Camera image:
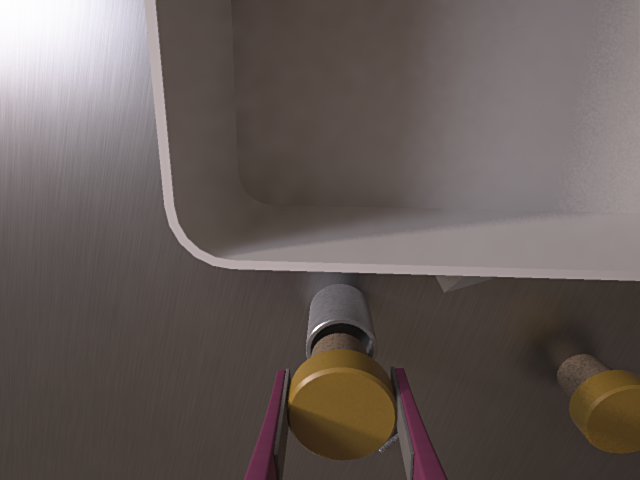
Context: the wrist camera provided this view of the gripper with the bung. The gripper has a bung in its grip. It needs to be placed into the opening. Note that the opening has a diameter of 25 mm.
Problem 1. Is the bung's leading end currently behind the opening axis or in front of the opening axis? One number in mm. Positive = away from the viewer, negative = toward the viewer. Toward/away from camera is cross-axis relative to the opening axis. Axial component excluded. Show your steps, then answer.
Leading end at (339, 358), opening at (341, 351)
Gap along the axis ≈ 3.8 mm
Pushed straight in, it lands at (339, 352)
Its miss has a component of 1.6 px away from the viewer
Scale that way ≈ 2.2 px/mm
Offset = 1.6 / 2.2 = 0.7 mm
=> +0.7
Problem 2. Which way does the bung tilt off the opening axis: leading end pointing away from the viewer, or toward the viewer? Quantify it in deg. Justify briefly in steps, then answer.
Leading end at (339, 358)
30 mm back along its center line: (341, 413)
If it were straight, that would be at (341, 414)
The difference has a component of 1.3 px toward the viewer
At about 2.65 px/mm, that's 1.3 / 2.65 = 0.5 mm
Its back end leans asin(0.5 / 30) = 1° that way, so its leading end points away from the viewer
=> away, 1 degree
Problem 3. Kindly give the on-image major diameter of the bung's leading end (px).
56 px
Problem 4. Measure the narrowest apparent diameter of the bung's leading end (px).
49 px
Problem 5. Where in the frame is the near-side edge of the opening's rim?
(340, 323)
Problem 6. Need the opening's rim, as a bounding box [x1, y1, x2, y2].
[310, 323, 373, 378]
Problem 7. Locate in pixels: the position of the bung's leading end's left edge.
(311, 359)
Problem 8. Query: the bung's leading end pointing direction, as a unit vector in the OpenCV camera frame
[0.04, -0.27, 0.96]
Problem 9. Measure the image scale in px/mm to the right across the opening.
2.5
